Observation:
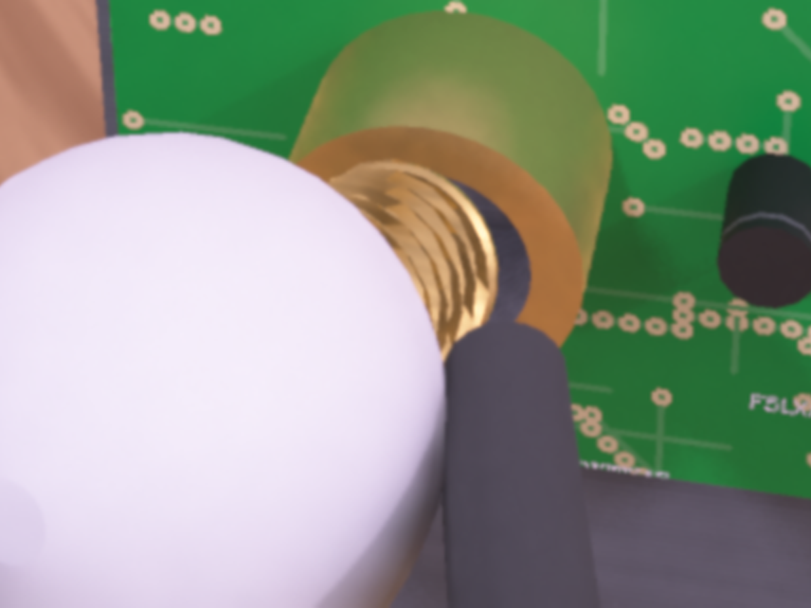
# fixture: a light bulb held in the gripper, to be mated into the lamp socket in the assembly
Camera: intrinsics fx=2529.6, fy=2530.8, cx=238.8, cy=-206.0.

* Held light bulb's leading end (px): [405, 260]
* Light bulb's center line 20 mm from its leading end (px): [238, 370]
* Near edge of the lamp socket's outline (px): [449, 178]
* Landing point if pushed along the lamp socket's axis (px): [423, 204]
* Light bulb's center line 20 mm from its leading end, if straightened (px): [326, 500]
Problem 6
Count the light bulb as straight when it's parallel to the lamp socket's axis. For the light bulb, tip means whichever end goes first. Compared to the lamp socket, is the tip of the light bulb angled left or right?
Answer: Right.
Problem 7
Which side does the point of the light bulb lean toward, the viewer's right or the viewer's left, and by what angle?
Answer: The viewer's right, 18°
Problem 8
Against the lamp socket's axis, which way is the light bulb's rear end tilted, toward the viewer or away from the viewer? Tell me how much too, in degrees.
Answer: 14° toward
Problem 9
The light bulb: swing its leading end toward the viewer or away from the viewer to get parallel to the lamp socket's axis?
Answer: Toward
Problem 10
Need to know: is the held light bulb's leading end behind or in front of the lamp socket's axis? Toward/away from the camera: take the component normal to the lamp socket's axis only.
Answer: In front
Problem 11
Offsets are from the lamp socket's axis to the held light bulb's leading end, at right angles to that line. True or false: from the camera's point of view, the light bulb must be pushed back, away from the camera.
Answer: True
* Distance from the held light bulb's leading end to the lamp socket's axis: 4 mm
